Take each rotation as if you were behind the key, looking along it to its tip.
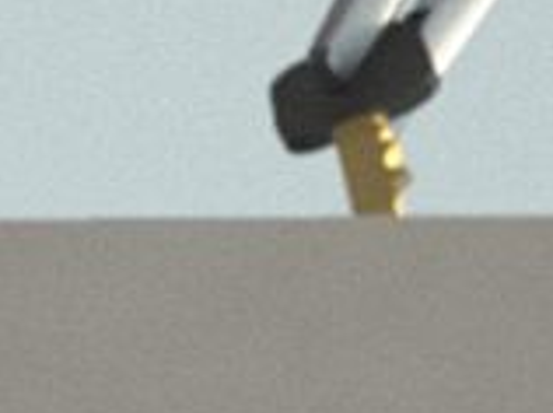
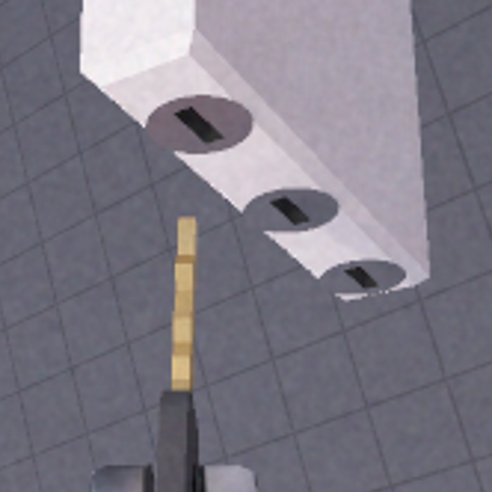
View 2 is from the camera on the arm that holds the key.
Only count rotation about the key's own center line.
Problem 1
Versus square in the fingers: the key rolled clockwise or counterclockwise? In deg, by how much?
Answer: Counterclockwise, 6 deg
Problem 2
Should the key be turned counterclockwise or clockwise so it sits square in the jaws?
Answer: Clockwise
